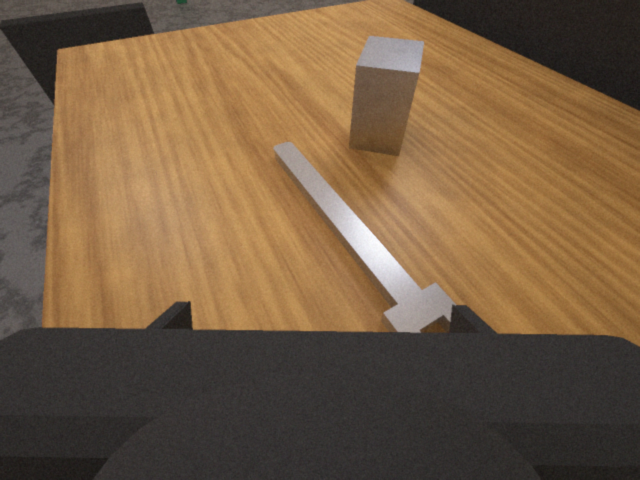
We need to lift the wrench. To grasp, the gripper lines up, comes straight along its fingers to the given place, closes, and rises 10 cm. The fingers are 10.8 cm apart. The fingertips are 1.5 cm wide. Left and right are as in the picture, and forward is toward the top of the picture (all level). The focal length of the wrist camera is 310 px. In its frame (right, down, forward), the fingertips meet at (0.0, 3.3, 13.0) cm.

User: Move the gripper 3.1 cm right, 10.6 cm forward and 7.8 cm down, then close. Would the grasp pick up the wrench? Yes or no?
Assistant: No
